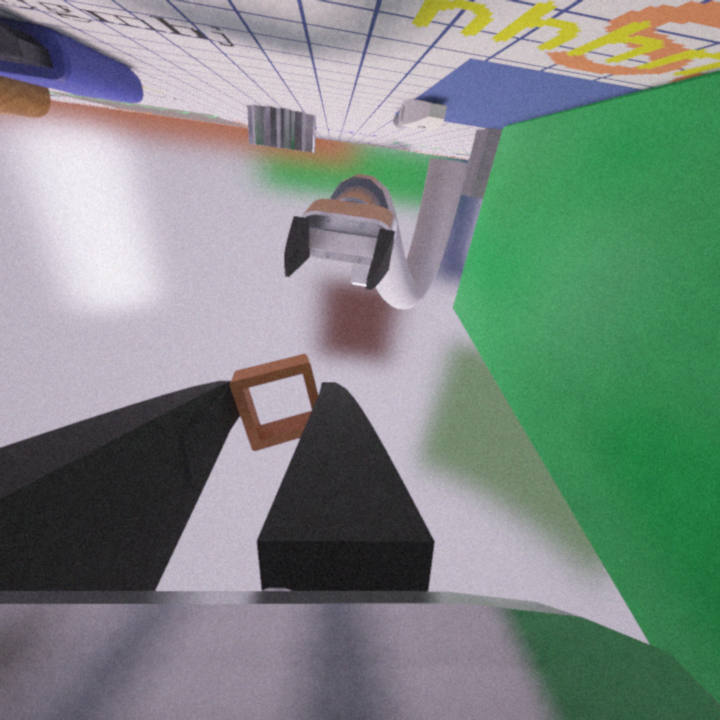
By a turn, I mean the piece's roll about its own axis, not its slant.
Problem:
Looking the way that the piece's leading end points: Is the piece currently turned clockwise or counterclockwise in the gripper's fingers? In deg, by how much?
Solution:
counterclockwise, 12 degrees
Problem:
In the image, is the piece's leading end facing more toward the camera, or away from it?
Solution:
away
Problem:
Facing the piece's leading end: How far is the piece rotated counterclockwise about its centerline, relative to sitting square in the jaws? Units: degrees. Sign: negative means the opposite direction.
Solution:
-12
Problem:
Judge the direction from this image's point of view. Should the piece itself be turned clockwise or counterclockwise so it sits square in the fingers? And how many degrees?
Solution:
clockwise, 12 degrees
